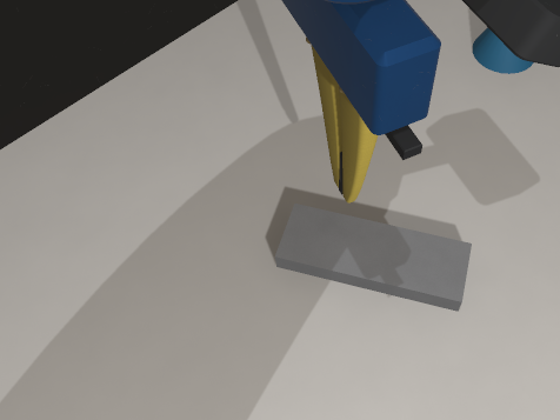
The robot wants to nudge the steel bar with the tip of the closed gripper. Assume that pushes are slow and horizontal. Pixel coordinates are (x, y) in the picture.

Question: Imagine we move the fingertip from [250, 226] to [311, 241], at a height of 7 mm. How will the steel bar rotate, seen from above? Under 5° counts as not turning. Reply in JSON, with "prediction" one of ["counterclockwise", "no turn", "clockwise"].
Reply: {"prediction": "no turn"}
